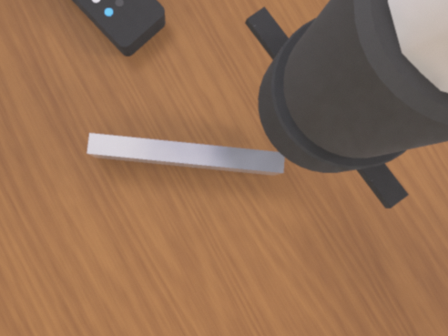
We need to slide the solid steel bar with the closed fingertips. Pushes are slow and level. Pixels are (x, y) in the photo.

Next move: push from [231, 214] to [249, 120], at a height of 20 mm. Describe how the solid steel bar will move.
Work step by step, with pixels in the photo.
In the photo, it goes mostly up.
The center of mass is at [185, 155].
The push's line passes right of the center of mass.
Pushing up, right of the center of mass, turns it counterclockwise.
Answer: It slides, and turns counterclockwise by about 30° (seen from above).
